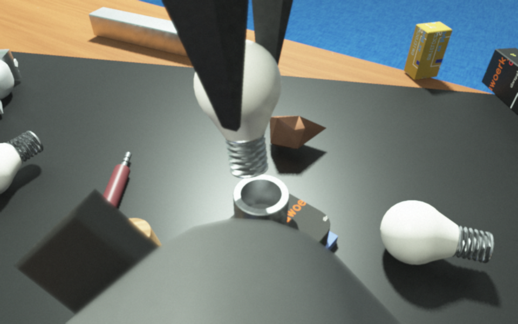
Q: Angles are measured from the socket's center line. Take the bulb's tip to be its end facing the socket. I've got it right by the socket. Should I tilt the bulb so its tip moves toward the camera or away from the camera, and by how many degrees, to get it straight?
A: Tip away from the camera, 15°

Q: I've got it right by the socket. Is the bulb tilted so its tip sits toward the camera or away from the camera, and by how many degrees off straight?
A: Tip toward the camera, 15°

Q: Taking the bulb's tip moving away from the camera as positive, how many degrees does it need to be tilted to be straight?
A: 15°

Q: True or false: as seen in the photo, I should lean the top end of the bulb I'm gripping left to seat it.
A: False

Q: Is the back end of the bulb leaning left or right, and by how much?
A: Left, 6°

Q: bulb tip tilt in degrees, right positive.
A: 6

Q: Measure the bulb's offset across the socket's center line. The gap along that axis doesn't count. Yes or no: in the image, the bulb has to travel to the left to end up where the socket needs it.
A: No

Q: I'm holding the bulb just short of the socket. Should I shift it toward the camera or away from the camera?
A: I should shift it toward the camera.
